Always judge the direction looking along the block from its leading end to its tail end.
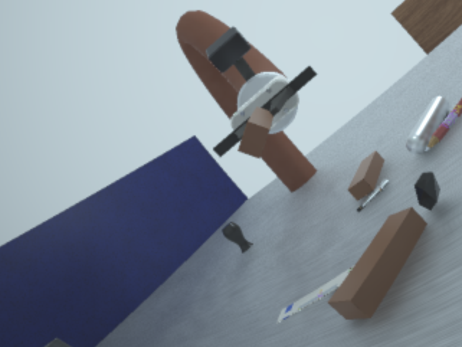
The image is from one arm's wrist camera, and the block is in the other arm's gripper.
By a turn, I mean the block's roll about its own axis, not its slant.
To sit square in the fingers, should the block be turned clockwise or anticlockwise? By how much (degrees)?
29° clockwise
